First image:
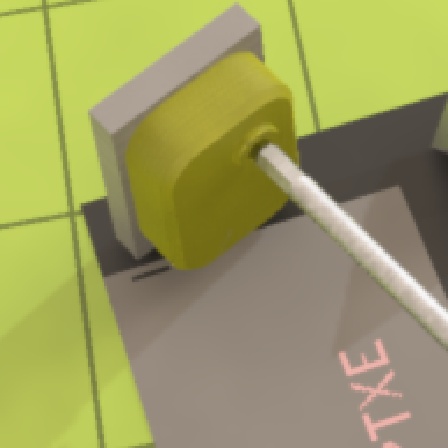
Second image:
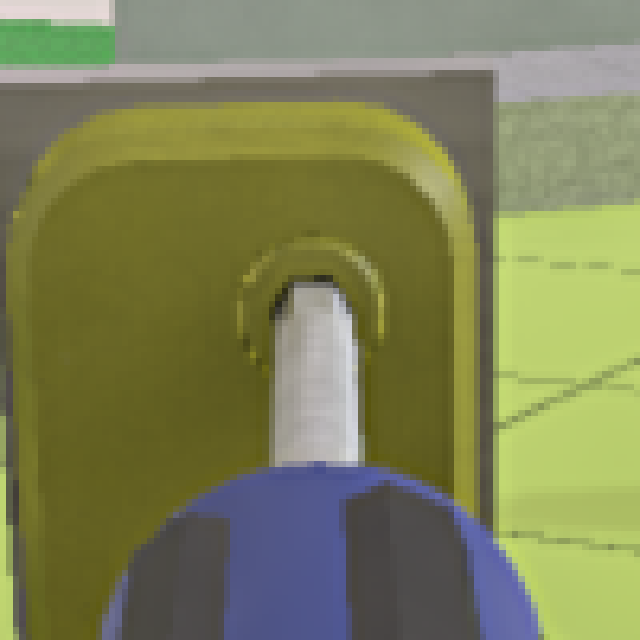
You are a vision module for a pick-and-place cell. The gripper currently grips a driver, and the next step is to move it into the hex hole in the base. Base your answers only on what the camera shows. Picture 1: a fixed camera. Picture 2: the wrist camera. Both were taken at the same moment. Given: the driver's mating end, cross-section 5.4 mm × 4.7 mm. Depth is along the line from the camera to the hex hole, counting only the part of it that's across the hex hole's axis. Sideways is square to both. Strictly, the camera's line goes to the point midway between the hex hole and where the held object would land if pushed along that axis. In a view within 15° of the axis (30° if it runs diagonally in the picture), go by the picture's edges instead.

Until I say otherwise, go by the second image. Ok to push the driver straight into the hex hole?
Yes. It's lined up and straight, so slide it straight in.
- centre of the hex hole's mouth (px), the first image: (258, 149)
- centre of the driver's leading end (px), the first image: (264, 153)
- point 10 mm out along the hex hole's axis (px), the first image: (292, 181)
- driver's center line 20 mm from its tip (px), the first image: (332, 219)
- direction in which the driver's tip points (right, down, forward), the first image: [-0.65, -0.57, 0.50]
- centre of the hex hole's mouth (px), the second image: (311, 314)
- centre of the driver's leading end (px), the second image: (313, 317)
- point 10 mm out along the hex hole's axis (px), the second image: (311, 346)
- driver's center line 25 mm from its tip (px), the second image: (315, 400)
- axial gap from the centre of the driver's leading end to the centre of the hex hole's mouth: 1.6 mm
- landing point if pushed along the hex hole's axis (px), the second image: (313, 312)
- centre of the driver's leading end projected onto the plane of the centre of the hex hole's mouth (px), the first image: (259, 148)
